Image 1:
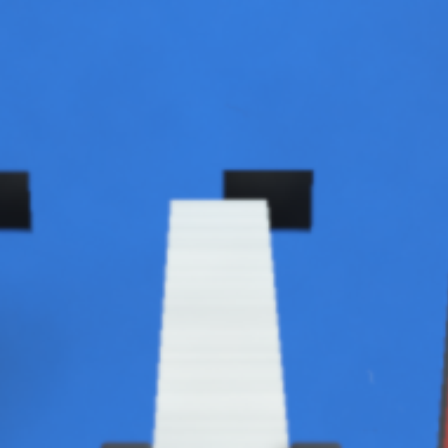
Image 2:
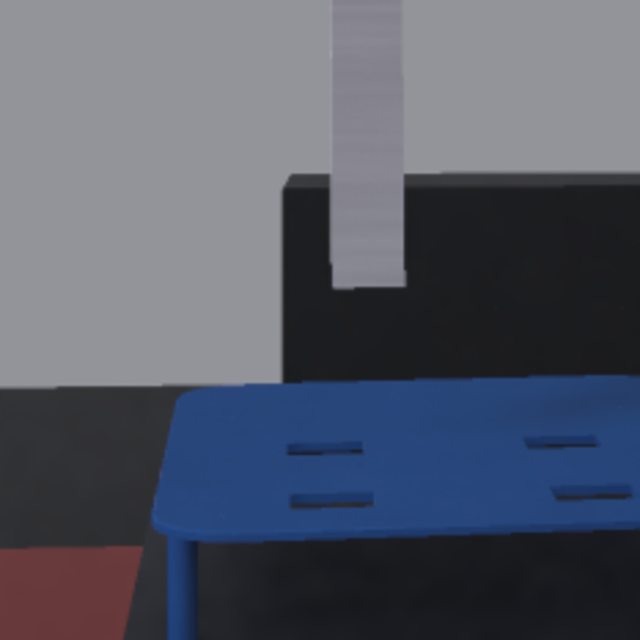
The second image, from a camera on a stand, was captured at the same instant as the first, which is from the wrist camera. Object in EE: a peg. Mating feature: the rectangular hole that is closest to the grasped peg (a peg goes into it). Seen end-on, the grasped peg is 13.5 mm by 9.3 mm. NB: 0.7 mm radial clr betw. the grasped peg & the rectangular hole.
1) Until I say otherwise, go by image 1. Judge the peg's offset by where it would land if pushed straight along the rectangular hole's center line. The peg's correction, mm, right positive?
7.6 mm
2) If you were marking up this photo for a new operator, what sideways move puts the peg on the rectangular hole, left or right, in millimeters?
Right, 7.6 mm
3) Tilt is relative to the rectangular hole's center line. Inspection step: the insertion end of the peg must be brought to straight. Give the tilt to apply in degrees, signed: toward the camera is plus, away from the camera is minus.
-2°
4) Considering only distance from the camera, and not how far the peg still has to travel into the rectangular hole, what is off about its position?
It is too close to the camera
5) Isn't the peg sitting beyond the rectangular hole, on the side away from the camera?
No
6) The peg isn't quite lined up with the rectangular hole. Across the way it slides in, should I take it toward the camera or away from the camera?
away
